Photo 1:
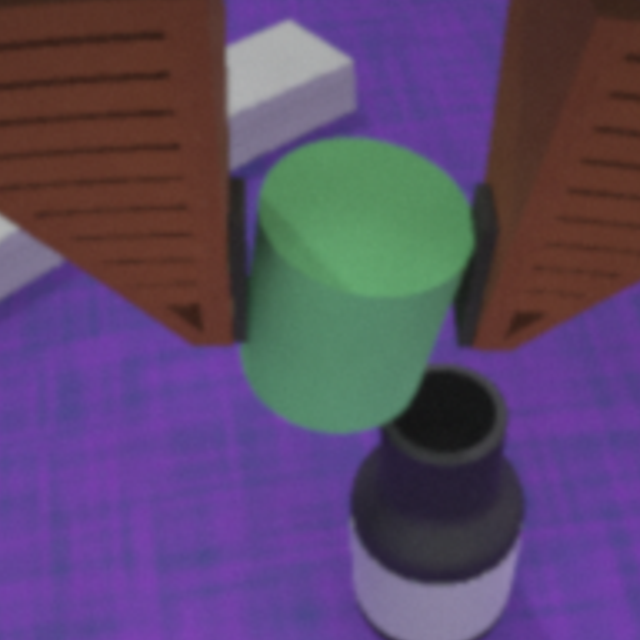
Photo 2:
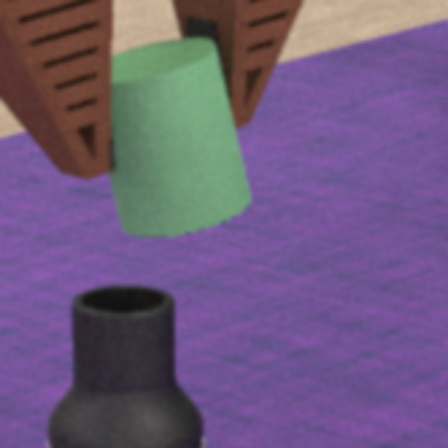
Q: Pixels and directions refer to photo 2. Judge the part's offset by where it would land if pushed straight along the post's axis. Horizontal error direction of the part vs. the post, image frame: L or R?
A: R
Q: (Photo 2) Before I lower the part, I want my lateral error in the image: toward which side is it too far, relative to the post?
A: The right.
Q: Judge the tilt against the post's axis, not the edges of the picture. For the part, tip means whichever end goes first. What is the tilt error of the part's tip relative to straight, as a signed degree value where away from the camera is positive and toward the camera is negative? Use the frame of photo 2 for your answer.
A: +2.0°
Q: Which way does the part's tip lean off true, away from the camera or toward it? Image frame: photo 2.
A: Away
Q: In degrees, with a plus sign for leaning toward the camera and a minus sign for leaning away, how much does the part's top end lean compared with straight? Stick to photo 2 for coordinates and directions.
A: +2.0°
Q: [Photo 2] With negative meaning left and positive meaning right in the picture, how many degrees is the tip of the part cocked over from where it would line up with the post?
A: 12.2°
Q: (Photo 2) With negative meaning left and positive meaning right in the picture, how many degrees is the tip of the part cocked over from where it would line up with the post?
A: 12.2°
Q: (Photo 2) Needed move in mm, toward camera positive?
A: 10.0 mm
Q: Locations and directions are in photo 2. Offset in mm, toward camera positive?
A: -10.0 mm
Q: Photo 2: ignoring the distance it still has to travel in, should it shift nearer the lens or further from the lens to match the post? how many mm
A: nearer the lens, 10.0 mm
